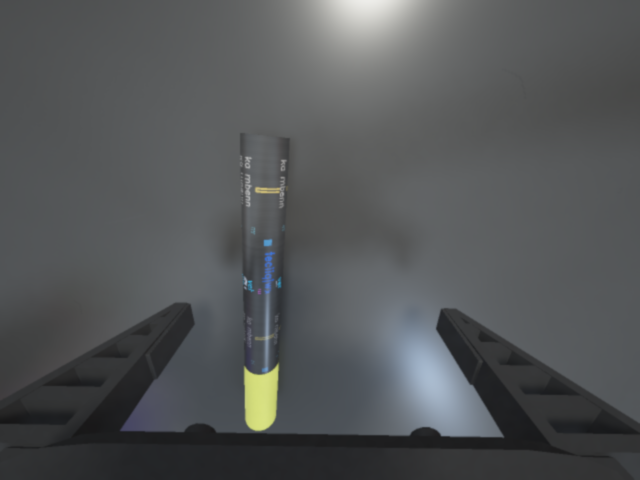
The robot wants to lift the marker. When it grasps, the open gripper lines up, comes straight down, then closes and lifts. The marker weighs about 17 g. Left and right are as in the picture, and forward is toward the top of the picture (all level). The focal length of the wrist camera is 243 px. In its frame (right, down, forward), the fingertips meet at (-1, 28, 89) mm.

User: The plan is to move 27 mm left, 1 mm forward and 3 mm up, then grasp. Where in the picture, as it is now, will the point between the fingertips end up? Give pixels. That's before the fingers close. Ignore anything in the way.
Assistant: (240, 318)

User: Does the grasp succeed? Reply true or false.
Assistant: false

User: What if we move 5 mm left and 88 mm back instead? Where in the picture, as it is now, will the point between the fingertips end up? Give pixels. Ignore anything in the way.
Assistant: (307, 457)

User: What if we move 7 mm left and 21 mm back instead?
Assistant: (299, 359)
